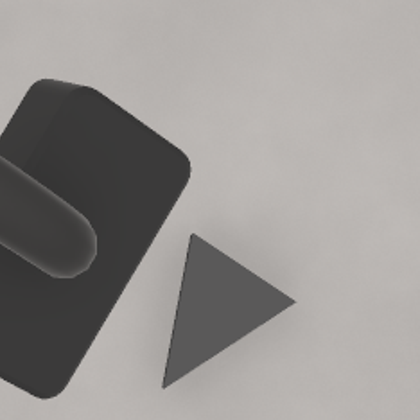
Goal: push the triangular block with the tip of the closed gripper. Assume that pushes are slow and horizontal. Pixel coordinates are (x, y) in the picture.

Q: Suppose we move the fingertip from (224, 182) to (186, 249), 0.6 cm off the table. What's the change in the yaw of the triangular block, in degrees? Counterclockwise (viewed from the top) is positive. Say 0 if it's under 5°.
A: 27
